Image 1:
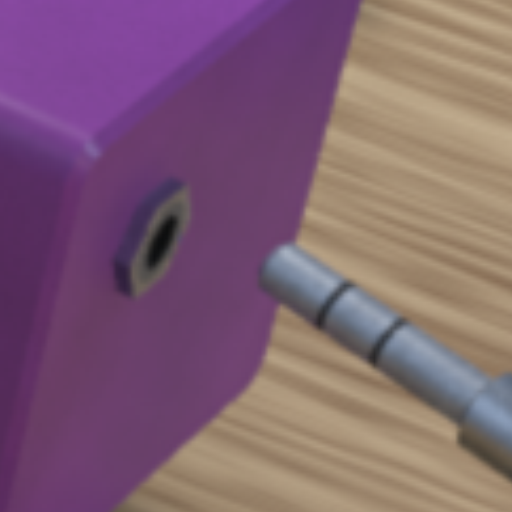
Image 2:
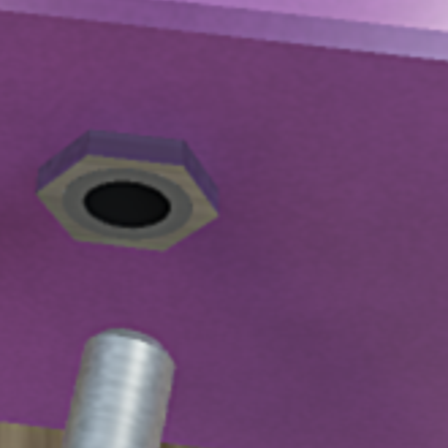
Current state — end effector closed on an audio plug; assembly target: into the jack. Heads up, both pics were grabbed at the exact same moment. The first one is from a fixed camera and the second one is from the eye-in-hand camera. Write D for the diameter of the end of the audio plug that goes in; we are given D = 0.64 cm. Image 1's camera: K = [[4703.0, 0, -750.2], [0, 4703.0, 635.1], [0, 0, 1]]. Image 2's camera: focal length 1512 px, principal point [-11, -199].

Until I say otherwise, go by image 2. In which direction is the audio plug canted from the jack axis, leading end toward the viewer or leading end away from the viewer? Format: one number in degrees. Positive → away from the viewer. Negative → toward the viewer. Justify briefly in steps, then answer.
If it were straight, the audio plug would be seen about 63° from end-on
It's seen about 68° from end-on
Its tail end leans 68 - 63 = 5° away from the viewer, so its leading end points toward the viewer
Final answer: -5

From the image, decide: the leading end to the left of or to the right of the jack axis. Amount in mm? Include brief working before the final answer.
Leading end at [132, 343], jack at [127, 204]
Gap along the axis ≈ 13.0 mm
Pushed straight in, it lands at [139, 182]
Its miss has a component of 11.5 px to the right
Scale that way ≈ 13.1 px/mm
Offset = 11.5 / 13.1 = 0.9 mm
Final answer: Right, 0.9 mm

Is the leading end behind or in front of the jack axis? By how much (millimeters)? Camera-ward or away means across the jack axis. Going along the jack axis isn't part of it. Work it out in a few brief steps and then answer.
Image 2: leading end at [132, 343], jack at [127, 204]
Image 1: leading end at [271, 262], jack at [161, 242]
Let g be the gap along the axis, d the offset away from image 2's camera, and s the offset to the right in image 2
s ≈ 0.9 mm
In image 2 it looks 9.3 mm out along the axis: 0.85 g + 0.52 d = 9.3
In image 1 it looks -3.1 mm across the axis (down is positive): 0.78 d - 0.63 s = -3.1
Solving: g = 12.9 mm, d = -3.2 mm
Final answer: In front, 3.2 mm
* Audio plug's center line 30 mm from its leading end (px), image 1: [485, 409]
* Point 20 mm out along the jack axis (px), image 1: [317, 314]
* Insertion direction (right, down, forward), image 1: [-0.79, -0.44, 0.43]
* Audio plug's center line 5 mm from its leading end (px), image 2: [117, 414]
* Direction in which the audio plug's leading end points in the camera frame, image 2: [0.26, -0.73, 0.64]
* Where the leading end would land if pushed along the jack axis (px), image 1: [169, 215]
